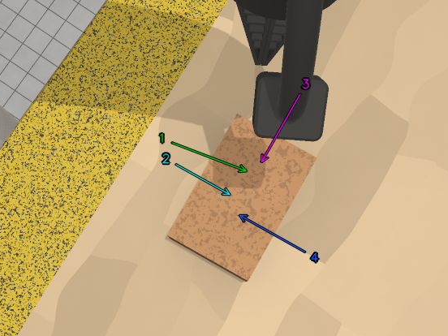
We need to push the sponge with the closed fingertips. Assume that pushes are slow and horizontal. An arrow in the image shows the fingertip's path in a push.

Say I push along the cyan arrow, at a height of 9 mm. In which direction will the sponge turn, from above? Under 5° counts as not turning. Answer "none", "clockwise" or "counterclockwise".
none

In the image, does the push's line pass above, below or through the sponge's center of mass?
Through it

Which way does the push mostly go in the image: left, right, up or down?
right

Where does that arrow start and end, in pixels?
From [176, 164] to [229, 194]
